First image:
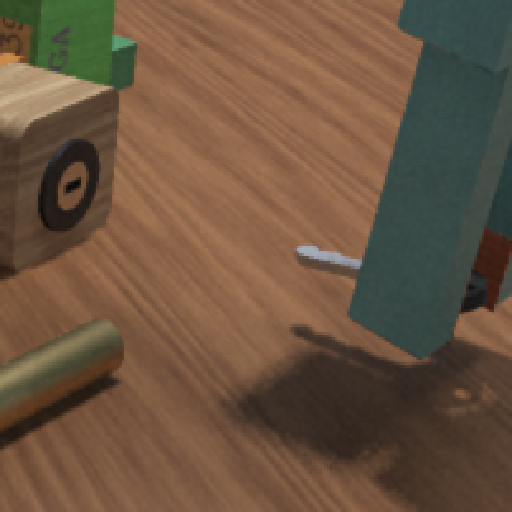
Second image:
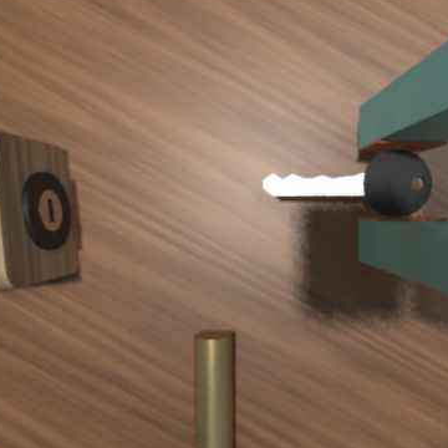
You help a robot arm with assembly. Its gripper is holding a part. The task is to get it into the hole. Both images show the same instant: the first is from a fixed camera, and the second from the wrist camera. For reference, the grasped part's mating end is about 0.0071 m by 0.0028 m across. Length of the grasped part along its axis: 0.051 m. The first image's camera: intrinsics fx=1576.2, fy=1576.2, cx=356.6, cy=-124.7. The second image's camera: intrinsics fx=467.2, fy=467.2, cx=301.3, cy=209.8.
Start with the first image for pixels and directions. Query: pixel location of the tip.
x=298, y=253

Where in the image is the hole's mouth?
x=72, y=186

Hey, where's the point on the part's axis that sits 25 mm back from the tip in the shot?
x=384, y=274

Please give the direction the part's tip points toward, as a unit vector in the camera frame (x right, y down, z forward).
[-0.85, -0.08, 0.52]

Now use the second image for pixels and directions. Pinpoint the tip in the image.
x=264, y=184

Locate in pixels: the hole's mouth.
x=51, y=210

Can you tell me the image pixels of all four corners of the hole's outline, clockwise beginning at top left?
x=47, y=198, x=52, y=199, x=54, y=221, x=49, y=222

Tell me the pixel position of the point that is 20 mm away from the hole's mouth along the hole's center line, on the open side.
x=114, y=203

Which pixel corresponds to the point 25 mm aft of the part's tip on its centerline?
x=344, y=183

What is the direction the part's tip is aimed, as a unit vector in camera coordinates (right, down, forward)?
[-0.99, 0.00, 0.10]

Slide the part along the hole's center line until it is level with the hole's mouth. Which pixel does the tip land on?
x=50, y=208

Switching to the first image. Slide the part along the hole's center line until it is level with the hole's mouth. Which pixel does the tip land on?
x=74, y=184

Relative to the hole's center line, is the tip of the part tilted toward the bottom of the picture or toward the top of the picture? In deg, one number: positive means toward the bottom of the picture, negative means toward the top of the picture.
2.4

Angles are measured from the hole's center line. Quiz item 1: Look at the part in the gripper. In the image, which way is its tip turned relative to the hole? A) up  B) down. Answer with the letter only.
B

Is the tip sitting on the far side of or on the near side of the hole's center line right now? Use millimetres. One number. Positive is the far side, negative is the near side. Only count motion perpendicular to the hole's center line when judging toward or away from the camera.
0.7

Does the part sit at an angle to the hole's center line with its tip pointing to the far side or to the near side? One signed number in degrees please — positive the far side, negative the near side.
8.3

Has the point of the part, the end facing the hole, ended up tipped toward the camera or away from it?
Away from it

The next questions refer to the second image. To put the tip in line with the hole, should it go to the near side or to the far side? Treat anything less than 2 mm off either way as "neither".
neither
